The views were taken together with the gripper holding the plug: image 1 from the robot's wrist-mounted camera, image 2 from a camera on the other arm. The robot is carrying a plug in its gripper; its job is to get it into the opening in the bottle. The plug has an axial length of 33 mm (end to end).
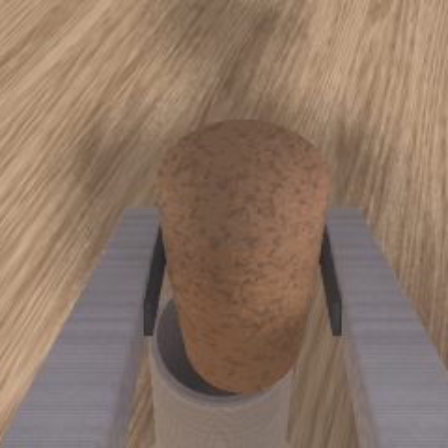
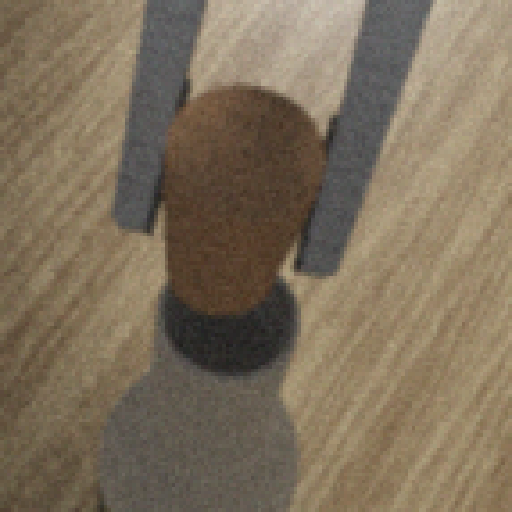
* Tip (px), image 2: (220,266)
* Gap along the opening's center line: 7 mm
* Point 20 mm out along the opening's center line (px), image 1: (223,248)
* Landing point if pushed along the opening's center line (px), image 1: (241,360)
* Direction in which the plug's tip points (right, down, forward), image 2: [-0.04, 0.41, 0.91]
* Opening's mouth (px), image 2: (228,315)
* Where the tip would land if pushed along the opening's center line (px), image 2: (216,285)
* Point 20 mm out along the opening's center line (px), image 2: (240,256)
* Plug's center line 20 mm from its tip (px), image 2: (234,201)
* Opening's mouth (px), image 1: (222,331)
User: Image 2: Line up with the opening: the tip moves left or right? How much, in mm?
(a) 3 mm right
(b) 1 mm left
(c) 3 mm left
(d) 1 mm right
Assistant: a
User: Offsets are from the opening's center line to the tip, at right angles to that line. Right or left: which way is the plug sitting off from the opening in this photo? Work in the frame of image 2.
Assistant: left
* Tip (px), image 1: (242,334)
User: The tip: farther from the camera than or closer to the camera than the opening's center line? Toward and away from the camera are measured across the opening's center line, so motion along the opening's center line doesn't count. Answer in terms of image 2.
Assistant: Farther
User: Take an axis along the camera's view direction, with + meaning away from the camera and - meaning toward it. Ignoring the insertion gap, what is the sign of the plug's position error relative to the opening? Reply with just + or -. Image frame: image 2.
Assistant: +
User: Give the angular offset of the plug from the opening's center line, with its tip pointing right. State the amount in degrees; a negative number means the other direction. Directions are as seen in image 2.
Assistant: -1.3
